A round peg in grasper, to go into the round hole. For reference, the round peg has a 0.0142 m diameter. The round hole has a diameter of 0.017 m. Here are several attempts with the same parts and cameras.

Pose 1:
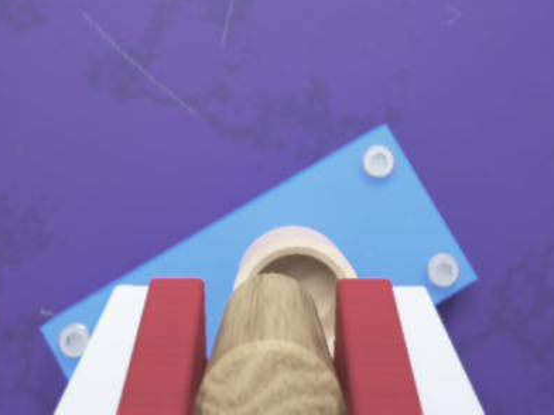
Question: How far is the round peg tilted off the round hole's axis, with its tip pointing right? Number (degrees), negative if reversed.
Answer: 0

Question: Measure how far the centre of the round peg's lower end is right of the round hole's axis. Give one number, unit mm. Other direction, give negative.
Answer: -4.8

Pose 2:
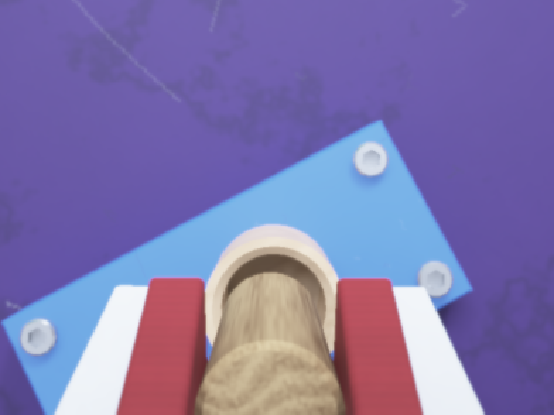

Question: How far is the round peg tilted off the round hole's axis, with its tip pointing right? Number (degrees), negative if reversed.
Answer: 0

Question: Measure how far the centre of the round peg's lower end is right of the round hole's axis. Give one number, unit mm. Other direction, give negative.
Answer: -0.5

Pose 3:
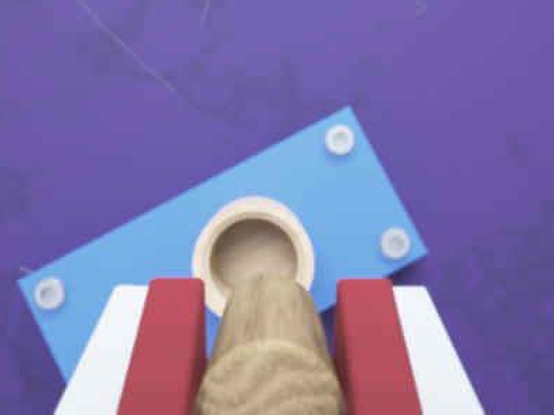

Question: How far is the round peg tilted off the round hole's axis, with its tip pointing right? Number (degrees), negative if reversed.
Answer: 1

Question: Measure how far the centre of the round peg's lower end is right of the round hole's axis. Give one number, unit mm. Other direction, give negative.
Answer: 2.9

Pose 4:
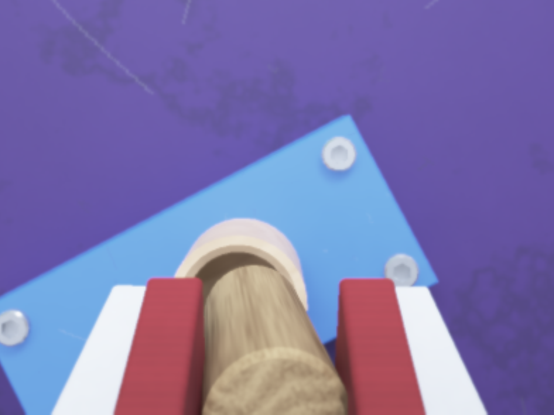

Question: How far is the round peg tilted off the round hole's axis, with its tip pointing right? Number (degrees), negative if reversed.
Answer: -5

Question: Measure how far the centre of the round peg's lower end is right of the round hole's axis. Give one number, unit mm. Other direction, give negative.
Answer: 2.8

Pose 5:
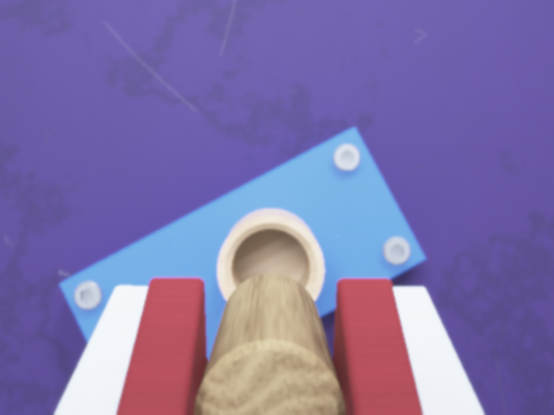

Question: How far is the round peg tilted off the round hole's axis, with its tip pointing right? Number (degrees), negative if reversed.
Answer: 0

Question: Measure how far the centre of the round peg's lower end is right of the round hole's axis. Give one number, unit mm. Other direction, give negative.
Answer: 0.0
